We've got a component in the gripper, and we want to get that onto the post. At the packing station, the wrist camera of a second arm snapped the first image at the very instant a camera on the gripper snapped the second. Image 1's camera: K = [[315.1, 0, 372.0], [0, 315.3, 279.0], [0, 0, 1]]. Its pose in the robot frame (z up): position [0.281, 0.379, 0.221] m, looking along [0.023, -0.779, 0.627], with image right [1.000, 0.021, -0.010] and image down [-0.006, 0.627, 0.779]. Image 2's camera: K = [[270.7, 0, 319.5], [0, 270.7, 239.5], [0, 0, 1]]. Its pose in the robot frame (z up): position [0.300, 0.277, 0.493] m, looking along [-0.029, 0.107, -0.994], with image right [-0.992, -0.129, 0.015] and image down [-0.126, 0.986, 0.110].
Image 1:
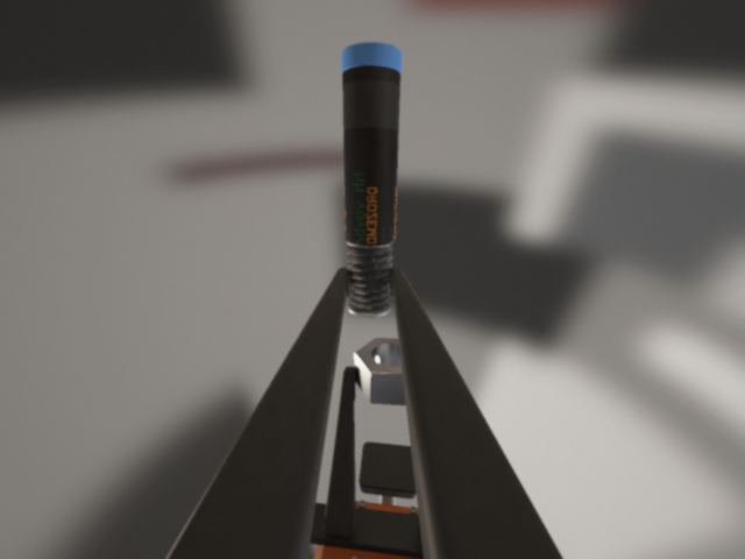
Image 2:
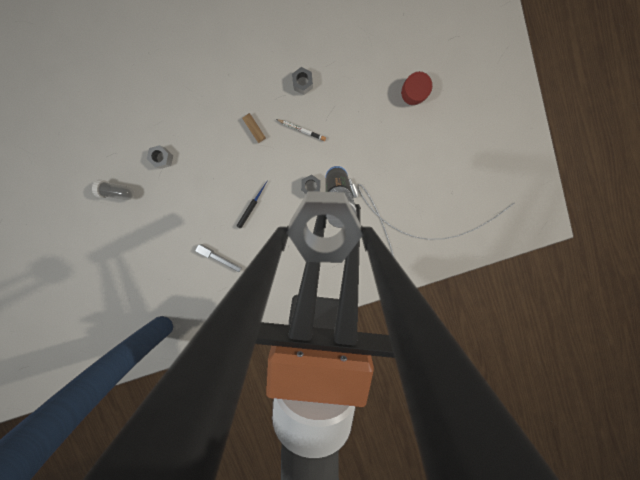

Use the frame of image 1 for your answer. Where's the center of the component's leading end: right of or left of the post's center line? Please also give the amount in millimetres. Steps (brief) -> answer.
Leading end at [391, 354], post at [369, 308]
Gap along the axis ≈ 26.7 mm
Pushed straight on, it lands at [393, 303]
Its miss has a component of 23.8 px right
Scale that way ≈ 2.18 px/mm
Offset = 23.8 / 2.18 = 10.9 mm
Answer: Right, 10.9 mm
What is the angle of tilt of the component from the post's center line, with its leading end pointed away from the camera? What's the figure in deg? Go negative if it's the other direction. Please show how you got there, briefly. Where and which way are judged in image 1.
Leading end at [391, 354]
10 mm back along its center line: [391, 371]
If it were straight, that would be at [391, 371]
The difference has a component of 0.1 px away from the camera
At about 1.17 px/mm, that's 0.1 / 1.17 = 0.1 mm
Its tail end leans asin(0.1 / 10) = 1° that way, so its leading end points toward the camera
Answer: -1
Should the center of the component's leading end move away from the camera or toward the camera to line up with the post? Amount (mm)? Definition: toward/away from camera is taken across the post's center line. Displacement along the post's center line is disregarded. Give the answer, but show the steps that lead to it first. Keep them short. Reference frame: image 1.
Image 1: leading end at [391, 354], post at [369, 308]
Image 2: leading end at [324, 220], post at [341, 214]
Let g be the gap along the axis, d the offset away from image 1's camera, and s the offset to the right in image 1
s ≈ 10.9 mm
In image 1 it looks 22.1 mm out along the axis: 0.92 g - 0.4 d + 0.02 s = 22.1
In image 2 it looks 1.9 mm out along the axis: 0.37 g - 0.91 d - 0.2 s = 1.9
Solving: g = 26.5 mm, d = 6.3 mm
Answer: Toward, 6.3 mm
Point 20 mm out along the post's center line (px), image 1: [369, 348]
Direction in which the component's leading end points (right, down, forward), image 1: [0.01, -0.95, -0.32]
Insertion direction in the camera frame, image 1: [0.01, -0.95, -0.31]
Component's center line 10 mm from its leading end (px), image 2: [324, 228]
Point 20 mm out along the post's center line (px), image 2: [343, 227]
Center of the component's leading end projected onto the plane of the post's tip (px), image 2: [325, 204]
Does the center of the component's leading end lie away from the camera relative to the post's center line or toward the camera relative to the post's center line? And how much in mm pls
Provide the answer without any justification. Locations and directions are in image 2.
Toward, 7.9 mm
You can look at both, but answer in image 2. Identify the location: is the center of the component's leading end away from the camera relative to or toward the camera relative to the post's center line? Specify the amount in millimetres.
Toward, 7.9 mm
